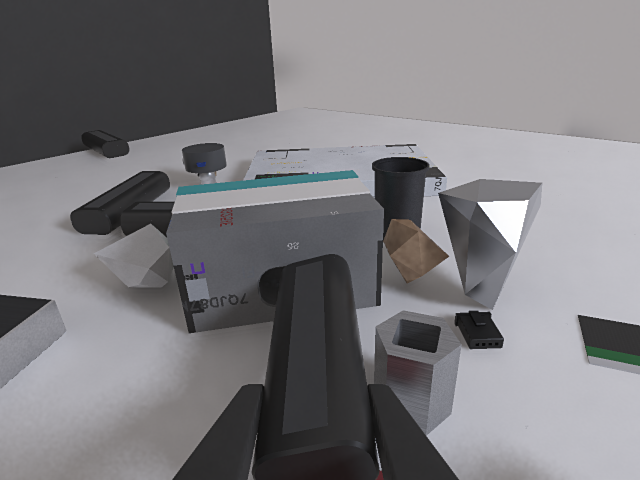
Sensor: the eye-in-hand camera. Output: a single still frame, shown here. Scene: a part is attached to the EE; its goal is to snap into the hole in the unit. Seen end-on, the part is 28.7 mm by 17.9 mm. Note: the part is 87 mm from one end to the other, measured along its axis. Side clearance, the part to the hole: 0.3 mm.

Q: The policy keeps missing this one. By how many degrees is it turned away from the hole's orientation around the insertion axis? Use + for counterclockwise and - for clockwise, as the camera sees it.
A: 13°
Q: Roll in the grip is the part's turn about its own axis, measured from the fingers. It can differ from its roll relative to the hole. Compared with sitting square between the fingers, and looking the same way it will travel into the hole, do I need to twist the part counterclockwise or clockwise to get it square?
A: clockwise
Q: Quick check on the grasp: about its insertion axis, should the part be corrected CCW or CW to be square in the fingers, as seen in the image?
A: CW
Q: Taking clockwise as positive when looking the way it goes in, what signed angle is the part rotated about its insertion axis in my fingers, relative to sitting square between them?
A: -16°
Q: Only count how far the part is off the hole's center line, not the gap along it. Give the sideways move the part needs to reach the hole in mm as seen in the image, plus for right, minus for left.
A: -9.8 mm
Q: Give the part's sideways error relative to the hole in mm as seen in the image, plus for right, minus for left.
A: +9.8 mm
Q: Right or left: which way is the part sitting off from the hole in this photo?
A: right
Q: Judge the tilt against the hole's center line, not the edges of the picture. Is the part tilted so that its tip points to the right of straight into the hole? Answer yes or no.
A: yes
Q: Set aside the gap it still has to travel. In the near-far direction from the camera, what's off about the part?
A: It's too near the camera.
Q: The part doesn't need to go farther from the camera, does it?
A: Yes, it does.
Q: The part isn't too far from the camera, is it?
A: No, it isn't.
